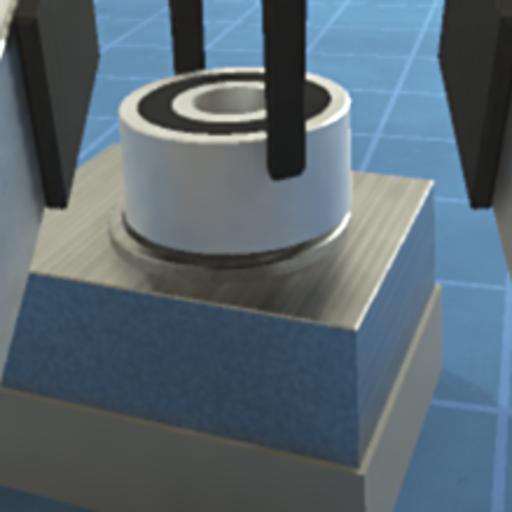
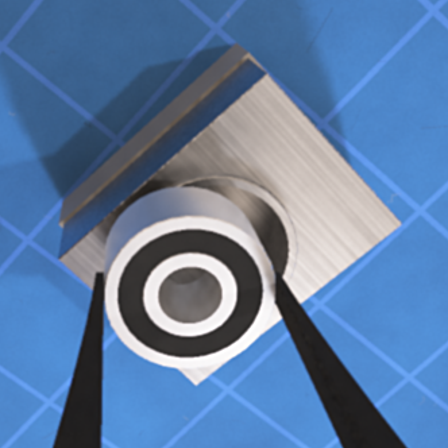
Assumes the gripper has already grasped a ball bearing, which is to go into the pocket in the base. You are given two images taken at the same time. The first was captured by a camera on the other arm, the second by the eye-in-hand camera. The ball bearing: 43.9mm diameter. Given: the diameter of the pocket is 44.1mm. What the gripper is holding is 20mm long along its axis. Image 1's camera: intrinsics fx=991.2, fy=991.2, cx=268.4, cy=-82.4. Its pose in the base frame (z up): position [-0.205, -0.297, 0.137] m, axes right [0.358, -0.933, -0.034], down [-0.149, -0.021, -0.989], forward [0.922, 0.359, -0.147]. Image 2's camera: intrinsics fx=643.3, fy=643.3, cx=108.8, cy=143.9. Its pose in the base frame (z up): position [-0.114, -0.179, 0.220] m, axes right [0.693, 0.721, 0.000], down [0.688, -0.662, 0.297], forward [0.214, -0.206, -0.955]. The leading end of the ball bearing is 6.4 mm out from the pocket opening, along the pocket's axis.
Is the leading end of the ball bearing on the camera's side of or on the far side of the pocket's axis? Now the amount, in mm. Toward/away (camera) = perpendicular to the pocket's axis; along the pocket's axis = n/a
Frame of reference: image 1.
Camera's side, 10.5 mm

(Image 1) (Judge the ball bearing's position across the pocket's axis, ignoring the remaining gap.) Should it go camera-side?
No.

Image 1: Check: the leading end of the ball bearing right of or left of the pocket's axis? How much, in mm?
Right, 1.9 mm

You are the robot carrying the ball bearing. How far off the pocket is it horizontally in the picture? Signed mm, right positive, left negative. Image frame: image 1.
+1.9 mm

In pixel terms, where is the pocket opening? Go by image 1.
(229, 208)

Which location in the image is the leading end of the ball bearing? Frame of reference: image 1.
(238, 200)

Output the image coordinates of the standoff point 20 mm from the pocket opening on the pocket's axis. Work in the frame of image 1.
(225, 115)

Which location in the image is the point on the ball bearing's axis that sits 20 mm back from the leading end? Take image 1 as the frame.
(234, 101)

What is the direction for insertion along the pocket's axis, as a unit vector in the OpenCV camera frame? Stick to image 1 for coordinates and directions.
[0.03, 0.99, 0.15]

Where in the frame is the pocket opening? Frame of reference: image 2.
(214, 255)

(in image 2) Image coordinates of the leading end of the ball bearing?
(181, 258)

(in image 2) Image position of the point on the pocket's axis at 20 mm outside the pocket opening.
(225, 290)

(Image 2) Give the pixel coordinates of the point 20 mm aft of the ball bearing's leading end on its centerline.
(190, 295)

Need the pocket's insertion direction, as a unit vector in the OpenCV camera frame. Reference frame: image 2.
[0.00, -0.30, 0.95]

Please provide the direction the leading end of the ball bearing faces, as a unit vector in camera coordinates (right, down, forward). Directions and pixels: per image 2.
[-0.01, -0.30, 0.95]

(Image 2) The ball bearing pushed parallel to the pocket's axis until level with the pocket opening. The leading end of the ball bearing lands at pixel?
(178, 248)

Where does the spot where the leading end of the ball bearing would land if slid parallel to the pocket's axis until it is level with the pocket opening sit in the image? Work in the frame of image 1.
(239, 231)
